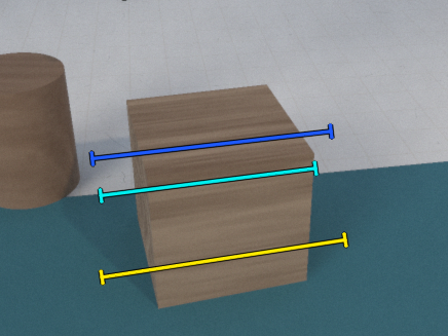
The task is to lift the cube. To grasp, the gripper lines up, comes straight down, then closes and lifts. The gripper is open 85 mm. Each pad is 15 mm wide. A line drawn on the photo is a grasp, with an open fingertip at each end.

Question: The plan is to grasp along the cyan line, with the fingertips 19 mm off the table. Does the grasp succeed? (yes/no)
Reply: yes
